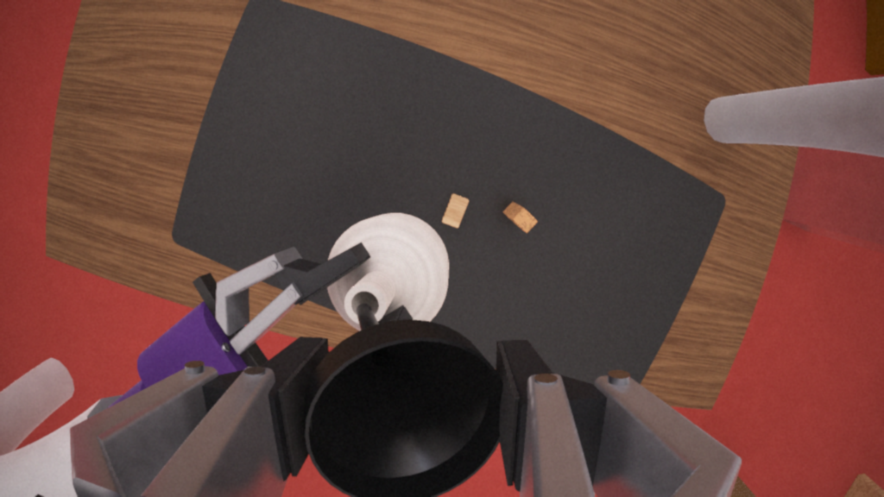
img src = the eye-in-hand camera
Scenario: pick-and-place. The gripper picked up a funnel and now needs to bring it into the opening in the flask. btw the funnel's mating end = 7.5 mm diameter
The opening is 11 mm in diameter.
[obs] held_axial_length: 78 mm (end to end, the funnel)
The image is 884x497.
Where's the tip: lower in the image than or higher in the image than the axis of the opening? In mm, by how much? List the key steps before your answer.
Tip at (363, 310), opening at (364, 304)
Gap along the axis ≈ 2.4 mm
Pushed straight in, it lands at (365, 309)
Its miss has a component of 4.3 px toward the bottom of the picture
Scale that way ≈ 2.5 px/mm
Offset = 4.3 / 2.5 = 1.7 mm
Answer: lower, 1.7 mm
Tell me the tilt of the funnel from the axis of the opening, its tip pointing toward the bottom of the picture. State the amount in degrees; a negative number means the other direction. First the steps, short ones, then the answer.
Tip at (363, 310)
50 mm back along its center line: (387, 373)
If it were straight, that would be at (328, 357)
The difference has a component of 17.7 px toward the bottom of the picture
At about 3.32 px/mm, that's 17.7 / 3.32 = 5.3 mm
Its tail end leans asin(5.3 / 50) = 6° that way, so its tip points toward the top of the picture
Answer: -6
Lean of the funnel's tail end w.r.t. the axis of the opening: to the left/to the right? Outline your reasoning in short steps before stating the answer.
Tip at (363, 310)
50 mm back along its center line: (387, 373)
If it were straight, that would be at (328, 357)
The difference has a component of 55.8 px to the right
At about 3.52 px/mm, that's 55.8 / 3.52 = 15.9 mm
Its tail end leans asin(15.9 / 50) = 19° that way, so its tip points to the left
Answer: right
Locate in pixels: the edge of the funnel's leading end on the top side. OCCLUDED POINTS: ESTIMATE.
(363, 303)
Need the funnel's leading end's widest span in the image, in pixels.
16 px
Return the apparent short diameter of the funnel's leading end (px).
14 px
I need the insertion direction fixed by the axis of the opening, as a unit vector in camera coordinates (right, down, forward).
[0.02, -0.12, 0.99]
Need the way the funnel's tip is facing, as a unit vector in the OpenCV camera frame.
[-0.30, -0.22, 0.93]
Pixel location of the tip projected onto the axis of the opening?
(363, 306)
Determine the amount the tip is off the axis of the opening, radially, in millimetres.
1.7 mm
